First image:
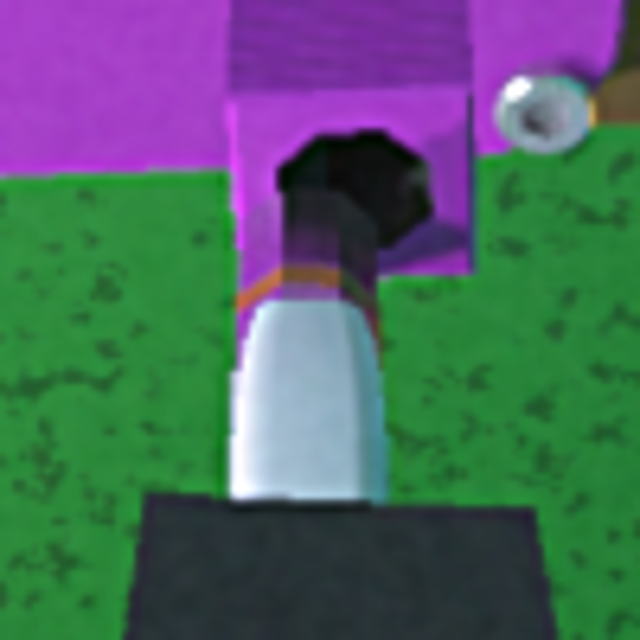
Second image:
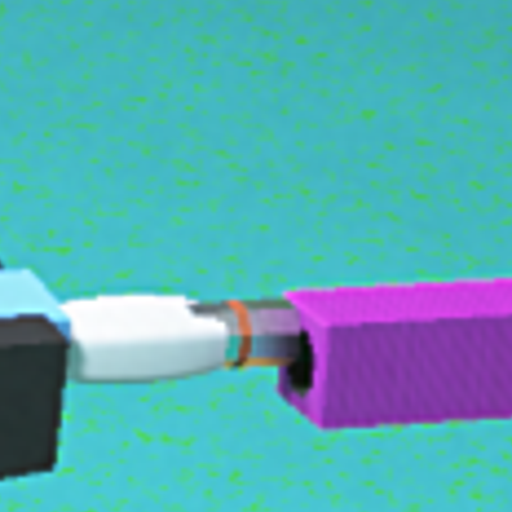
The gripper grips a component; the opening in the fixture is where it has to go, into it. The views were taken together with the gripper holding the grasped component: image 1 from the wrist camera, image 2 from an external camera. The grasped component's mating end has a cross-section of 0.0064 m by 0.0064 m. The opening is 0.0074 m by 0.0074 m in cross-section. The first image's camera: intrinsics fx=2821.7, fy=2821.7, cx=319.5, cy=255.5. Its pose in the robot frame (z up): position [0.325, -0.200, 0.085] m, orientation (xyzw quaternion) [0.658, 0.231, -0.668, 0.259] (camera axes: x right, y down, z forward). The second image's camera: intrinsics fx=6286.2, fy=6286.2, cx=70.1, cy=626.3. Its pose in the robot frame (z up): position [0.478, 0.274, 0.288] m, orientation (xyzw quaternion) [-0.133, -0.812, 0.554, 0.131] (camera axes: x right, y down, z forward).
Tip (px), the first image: [307, 239]
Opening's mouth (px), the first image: [354, 191]
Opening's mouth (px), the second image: [300, 360]
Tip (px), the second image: [290, 331]
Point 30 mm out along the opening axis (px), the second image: [26, 377]
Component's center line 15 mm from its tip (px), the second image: [155, 339]
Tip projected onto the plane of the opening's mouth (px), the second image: [291, 331]
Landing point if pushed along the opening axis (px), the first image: [307, 237]
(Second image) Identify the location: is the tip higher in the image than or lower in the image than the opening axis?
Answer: Higher
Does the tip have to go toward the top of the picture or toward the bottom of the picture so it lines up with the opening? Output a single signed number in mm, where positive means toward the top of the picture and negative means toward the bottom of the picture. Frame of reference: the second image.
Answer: -3.1
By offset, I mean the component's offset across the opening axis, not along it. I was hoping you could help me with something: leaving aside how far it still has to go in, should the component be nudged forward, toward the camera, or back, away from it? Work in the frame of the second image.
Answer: forward
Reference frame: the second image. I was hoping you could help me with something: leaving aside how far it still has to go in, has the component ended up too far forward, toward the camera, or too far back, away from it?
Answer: back
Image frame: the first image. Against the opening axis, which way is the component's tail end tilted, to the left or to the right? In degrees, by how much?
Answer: 0 deg
